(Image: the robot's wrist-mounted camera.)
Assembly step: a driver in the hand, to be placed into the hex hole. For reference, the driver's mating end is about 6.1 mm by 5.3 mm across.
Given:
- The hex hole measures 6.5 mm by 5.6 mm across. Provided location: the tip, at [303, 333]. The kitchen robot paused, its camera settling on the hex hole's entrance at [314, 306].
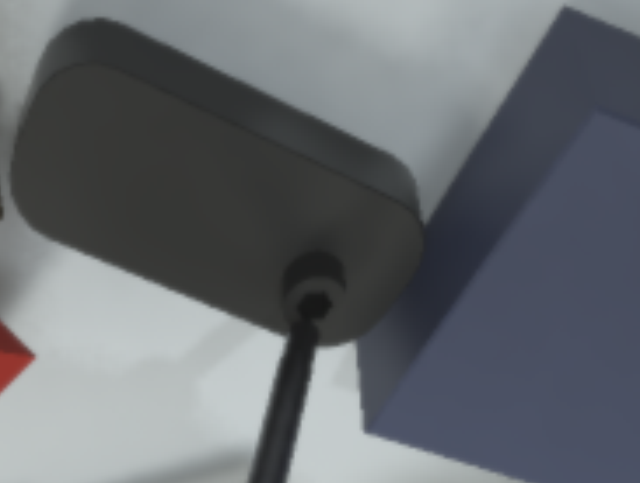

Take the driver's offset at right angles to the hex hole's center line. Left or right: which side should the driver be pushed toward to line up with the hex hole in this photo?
right
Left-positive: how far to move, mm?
-2 mm
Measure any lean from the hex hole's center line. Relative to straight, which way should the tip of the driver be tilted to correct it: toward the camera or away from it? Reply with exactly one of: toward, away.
toward
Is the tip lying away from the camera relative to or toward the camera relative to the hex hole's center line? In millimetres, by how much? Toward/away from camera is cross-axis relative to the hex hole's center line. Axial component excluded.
3 mm away
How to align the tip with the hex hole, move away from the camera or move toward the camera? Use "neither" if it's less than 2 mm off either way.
Toward
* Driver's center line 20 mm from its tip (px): [286, 402]
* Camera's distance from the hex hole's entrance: 20.3 cm
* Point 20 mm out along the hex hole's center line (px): [318, 383]
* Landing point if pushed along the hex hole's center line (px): [303, 322]
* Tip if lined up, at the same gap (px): [315, 317]
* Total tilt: 11°
